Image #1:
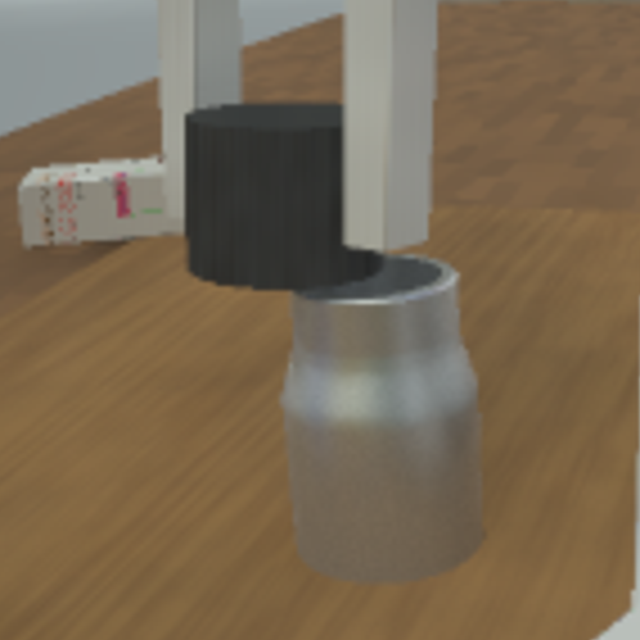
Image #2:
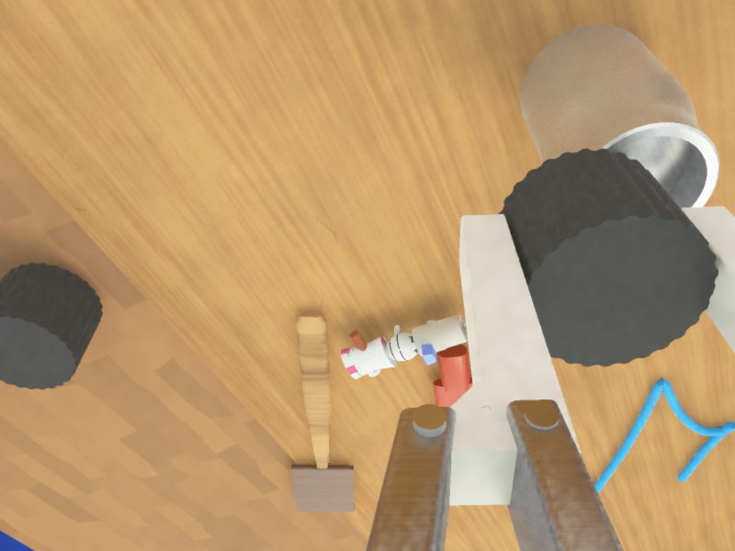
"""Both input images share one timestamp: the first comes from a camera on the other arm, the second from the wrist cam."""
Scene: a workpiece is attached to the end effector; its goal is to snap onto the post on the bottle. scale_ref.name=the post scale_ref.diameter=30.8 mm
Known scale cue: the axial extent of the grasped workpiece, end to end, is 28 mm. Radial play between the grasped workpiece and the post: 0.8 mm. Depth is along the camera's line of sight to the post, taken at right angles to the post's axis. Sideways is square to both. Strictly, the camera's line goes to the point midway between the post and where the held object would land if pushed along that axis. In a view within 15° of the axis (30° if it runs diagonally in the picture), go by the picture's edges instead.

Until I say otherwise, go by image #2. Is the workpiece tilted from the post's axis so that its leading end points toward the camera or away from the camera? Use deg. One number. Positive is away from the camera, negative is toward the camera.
2
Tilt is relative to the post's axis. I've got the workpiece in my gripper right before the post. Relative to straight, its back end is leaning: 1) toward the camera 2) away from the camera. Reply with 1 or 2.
1
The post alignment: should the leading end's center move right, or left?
Right
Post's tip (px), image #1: (373,275)
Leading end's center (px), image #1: (286,264)
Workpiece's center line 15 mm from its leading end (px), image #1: (285,183)
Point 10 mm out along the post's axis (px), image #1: (370,222)
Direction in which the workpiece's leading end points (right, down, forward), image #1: [-0.05, 0.95, 0.31]
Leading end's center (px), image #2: (576,223)
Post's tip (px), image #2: (647,187)
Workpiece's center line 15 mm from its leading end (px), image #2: (597,260)
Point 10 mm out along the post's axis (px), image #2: (663,213)
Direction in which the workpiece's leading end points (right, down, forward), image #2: [-0.01, -0.59, 0.81]
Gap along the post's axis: 2.0 mm
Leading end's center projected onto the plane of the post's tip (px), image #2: (574,218)
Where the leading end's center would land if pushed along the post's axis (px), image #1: (286,274)
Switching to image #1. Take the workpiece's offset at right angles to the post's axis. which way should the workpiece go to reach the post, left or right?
right
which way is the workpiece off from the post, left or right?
left
